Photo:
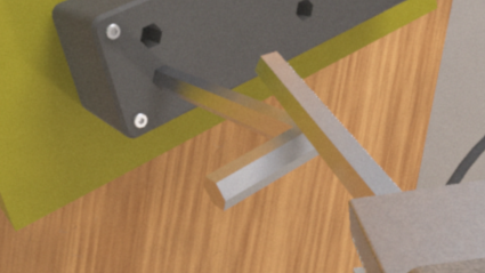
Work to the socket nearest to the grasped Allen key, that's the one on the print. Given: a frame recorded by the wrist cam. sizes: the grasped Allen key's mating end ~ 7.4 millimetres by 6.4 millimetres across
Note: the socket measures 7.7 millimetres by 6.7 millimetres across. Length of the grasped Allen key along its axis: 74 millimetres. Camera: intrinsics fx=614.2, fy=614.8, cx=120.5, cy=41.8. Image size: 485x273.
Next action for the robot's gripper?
Tilt the grasped Allen key's tail end 20° up in the image and 9° away from the camera, pivoting on its tip. Move the grasped Allen key 2 mm down in the image and 4 mm towards the camera. Then slide it straight in.
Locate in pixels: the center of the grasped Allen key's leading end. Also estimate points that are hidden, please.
(269, 65)
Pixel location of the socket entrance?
(151, 35)
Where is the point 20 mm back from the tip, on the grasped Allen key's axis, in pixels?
(309, 112)
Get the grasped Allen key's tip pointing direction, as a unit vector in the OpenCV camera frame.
[-0.17, -0.43, 0.88]
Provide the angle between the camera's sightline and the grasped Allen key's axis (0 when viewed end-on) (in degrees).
37
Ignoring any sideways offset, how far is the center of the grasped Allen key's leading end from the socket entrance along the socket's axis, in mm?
48 mm
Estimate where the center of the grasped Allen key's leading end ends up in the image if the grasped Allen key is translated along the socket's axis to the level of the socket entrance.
(163, 33)
